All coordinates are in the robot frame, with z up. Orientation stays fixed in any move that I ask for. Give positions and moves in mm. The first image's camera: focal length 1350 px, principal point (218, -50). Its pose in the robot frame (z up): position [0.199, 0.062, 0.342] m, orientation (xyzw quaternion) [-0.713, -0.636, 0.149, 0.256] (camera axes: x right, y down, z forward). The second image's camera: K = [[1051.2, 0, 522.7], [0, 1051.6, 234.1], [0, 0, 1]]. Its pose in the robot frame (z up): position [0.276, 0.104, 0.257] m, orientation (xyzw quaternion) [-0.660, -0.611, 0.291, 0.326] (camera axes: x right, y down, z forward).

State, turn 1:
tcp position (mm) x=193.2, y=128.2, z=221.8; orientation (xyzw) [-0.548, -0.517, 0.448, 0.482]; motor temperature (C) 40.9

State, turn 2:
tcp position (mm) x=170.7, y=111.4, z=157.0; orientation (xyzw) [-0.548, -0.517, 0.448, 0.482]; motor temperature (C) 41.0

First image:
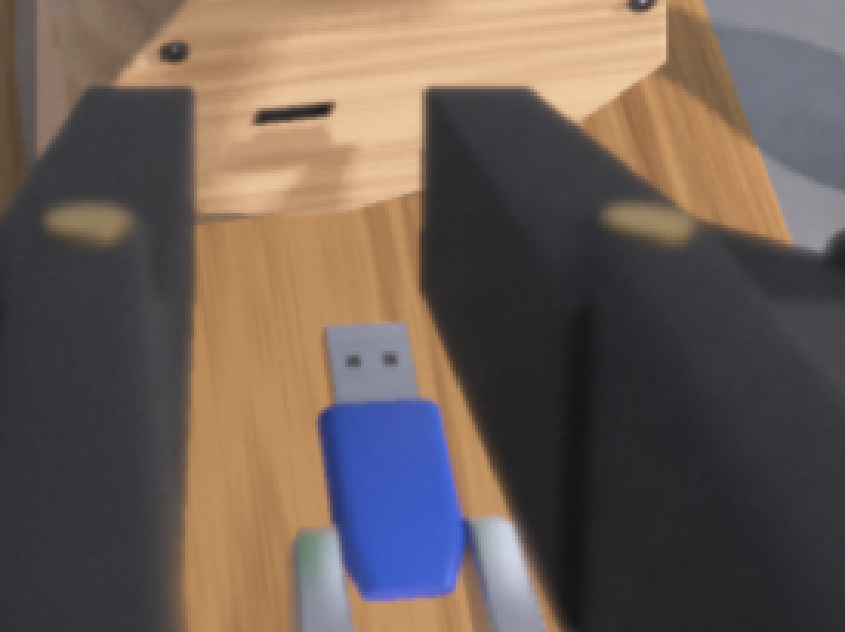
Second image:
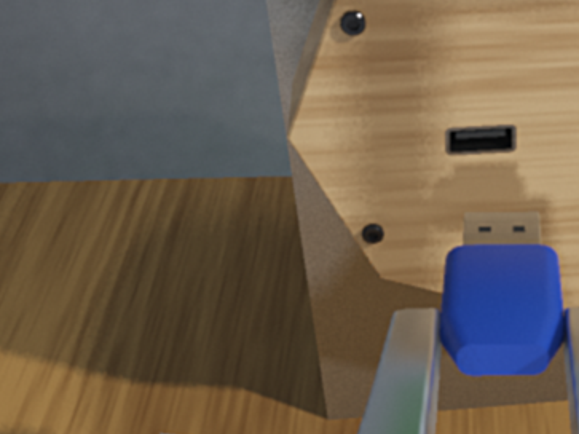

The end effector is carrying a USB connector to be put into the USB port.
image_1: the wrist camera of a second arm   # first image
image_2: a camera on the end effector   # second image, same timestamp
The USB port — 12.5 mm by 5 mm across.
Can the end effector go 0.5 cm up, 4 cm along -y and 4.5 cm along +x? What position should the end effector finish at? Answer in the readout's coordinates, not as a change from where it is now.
x=215.7, y=71.4, z=162.0
